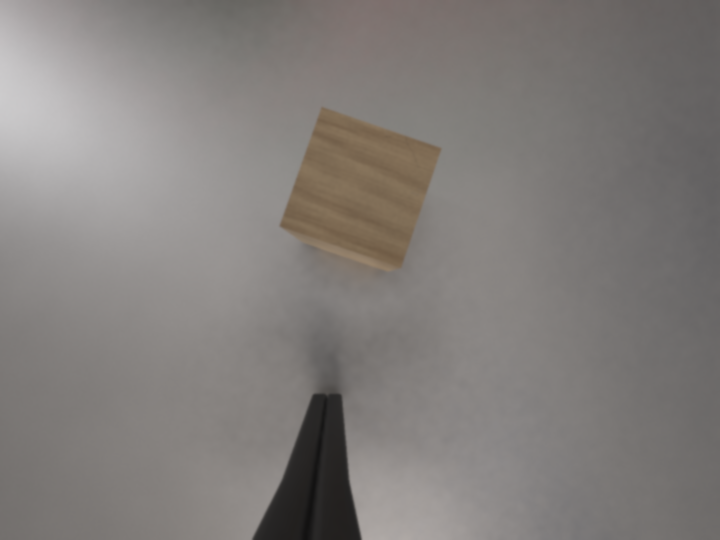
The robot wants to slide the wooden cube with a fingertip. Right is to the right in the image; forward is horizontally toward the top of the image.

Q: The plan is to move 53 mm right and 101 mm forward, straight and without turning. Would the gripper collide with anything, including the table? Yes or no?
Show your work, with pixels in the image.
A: Path of the gripper's tip: [327, 399] to [473, 119]
Height above the table: 4 mm to 4 mm
After 49 mm, a finger hits the wooden cube at [389, 268].
Answer: Yes

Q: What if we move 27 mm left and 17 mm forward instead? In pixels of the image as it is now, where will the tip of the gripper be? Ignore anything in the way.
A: [252, 350]
